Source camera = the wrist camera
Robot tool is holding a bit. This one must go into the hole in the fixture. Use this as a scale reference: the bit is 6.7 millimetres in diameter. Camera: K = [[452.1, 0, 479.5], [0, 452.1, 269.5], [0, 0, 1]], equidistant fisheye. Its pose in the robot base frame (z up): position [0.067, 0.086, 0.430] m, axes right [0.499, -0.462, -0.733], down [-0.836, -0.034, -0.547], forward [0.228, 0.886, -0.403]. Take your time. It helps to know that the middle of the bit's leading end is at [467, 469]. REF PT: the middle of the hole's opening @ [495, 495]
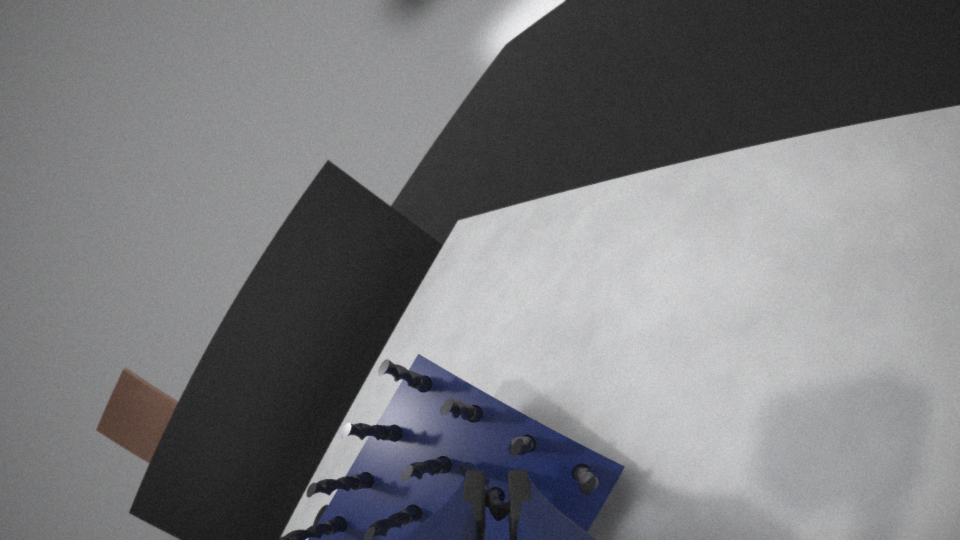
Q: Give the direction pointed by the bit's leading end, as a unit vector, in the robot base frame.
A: [-0.08, 0.91, -0.40]
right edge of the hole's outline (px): [504, 496]
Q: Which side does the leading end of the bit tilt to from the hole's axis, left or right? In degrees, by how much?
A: 19° left
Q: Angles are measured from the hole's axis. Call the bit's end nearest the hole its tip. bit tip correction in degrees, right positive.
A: 19
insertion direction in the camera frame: [0.16, 0.35, 0.92]
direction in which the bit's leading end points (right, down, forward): [-0.17, 0.25, 0.95]
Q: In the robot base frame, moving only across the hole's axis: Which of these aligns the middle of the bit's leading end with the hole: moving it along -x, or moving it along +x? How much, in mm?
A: 6 mm -x
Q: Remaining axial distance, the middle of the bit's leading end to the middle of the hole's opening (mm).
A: Hard to tell when looking along the axis: roughly 0 to 19 mm. A side view would settle it.
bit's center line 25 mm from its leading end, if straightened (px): [454, 474]
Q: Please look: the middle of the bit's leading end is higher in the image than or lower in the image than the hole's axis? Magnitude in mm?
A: 13 mm higher
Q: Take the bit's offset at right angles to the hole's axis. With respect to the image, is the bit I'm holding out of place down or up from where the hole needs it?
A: up
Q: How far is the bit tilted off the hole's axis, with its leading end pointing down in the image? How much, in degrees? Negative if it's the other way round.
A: -6
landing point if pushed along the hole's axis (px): [472, 467]
